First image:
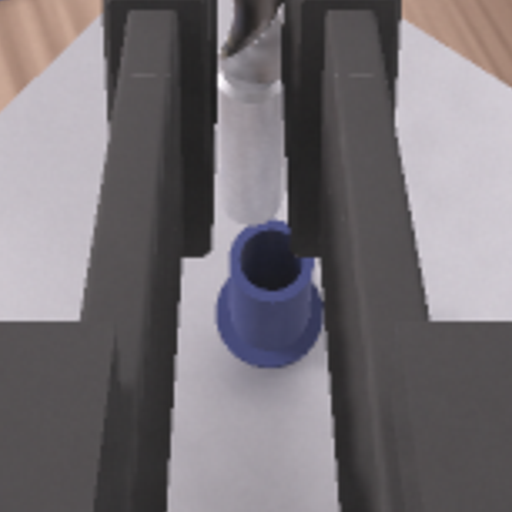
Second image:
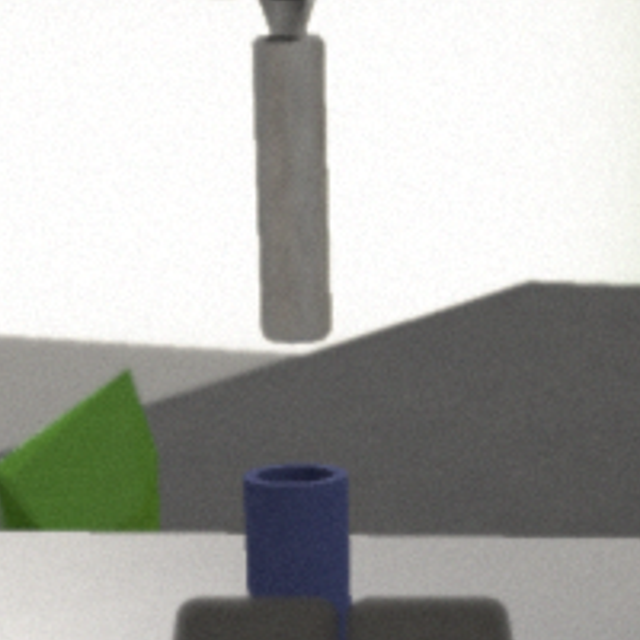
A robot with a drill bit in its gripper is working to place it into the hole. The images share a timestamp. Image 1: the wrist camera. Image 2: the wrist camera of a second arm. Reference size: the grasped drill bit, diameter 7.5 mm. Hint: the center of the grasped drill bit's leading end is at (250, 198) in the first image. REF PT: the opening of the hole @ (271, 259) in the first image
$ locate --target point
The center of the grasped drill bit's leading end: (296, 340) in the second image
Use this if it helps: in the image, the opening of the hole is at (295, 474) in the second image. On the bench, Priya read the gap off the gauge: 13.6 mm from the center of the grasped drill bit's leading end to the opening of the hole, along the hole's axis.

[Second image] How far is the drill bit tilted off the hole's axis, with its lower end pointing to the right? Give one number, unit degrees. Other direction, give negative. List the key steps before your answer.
Lower end at (296, 340)
30 mm back along its center line: (287, 43)
If it were straight, that would be at (286, 43)
The difference has a component of 1.0 px to the right
At about 9.99 px/mm, that's 1.0 / 9.99 = 0.1 mm
Its back end leans asin(0.1 / 30) = 0° that way
So: 0
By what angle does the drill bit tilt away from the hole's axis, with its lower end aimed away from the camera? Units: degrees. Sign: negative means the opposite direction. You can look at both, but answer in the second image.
0
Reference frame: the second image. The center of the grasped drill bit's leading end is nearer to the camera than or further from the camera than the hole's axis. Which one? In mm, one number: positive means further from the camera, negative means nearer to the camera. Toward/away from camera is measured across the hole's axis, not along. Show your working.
The second image: lower end at (296, 340), hole at (295, 474)
The first image: lower end at (250, 198), hole at (271, 259)
Let g be the gap along the axis, d the offset away from the second image's camera, and s the offset to the right in the second image
s ≈ 0.6 mm
In the second image it looks 14.0 mm out along the axis: 0.98 g + 0.21 d = 14.0
In the first image it looks -2.8 mm across the axis (right is positive): -0.91 d + 0.42 s = -2.8
Solving: g = 13.6 mm, d = 3.4 mm
So: 3.4
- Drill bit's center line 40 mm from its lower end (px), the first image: (251, 19)
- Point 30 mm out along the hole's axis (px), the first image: (275, 152)
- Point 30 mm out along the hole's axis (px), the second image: (285, 183)
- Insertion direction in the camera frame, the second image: [0.03, 0.96, 0.29]
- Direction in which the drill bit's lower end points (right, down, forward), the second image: [0.03, 0.96, 0.28]
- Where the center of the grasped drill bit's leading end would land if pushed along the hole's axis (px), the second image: (301, 467)
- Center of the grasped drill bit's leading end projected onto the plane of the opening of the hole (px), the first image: (250, 243)
